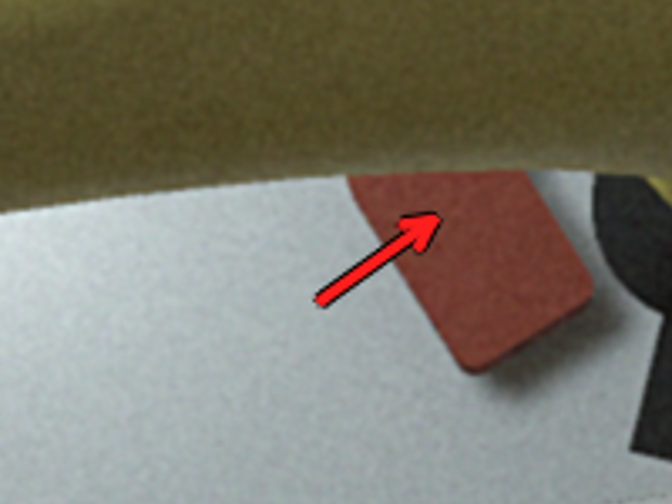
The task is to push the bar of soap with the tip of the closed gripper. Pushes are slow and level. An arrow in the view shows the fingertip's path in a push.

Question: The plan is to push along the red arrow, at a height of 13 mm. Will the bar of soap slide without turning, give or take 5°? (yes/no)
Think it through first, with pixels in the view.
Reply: The push goes from (321, 300) to (433, 220).
In the view, it goes mostly right.
The center of mass is at (470, 237).
The push's line passes above the center of mass.
Pushing right, above the center of mass, turns it clockwise.
Answer: no
